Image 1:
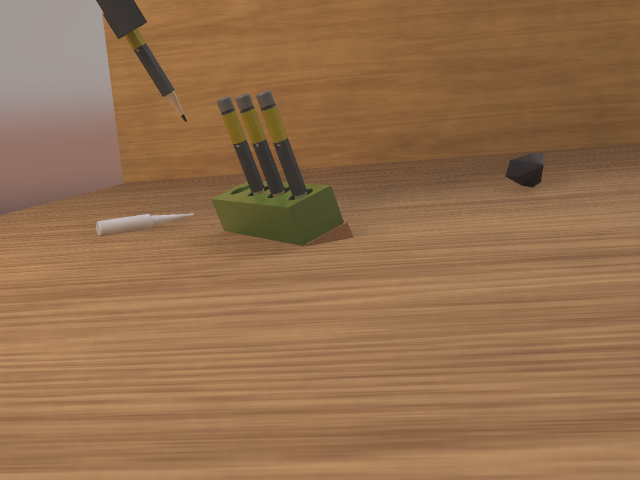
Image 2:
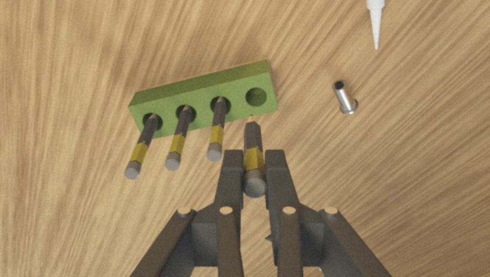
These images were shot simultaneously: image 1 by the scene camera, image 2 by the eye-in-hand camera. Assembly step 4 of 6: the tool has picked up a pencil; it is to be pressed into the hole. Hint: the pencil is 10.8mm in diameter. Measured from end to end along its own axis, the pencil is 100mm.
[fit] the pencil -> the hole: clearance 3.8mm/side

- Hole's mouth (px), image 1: [240, 189]
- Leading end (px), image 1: [186, 121]
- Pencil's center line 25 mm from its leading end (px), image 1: [168, 93]
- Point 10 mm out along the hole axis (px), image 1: [235, 178]
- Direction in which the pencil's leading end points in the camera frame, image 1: [0.48, 0.82, 0.32]
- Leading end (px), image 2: [251, 115]
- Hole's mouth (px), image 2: [256, 97]
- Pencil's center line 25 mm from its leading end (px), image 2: [252, 128]
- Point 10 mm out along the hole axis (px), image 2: [256, 103]
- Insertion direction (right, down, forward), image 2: [0.01, -0.55, 0.84]
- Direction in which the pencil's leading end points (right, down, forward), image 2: [0.00, -0.39, 0.92]
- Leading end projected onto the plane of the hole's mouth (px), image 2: [251, 75]
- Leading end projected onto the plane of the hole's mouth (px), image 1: [217, 200]

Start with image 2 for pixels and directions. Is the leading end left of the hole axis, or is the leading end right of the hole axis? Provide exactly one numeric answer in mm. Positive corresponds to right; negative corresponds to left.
-3.8

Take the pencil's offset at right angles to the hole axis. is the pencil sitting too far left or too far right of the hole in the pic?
too far left

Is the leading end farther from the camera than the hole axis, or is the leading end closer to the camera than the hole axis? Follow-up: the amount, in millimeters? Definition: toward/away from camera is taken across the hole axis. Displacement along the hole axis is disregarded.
20.6 mm closer

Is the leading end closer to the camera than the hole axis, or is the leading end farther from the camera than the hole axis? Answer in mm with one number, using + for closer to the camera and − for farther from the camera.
+20.6

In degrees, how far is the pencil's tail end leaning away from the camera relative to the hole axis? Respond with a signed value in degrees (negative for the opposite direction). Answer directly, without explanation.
-10

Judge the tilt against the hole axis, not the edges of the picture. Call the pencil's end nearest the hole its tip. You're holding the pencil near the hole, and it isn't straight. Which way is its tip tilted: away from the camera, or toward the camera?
away

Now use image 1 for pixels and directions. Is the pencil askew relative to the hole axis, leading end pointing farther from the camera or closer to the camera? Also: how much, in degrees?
1° farther

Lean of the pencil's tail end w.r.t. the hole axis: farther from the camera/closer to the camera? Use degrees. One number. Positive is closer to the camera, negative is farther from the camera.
+1
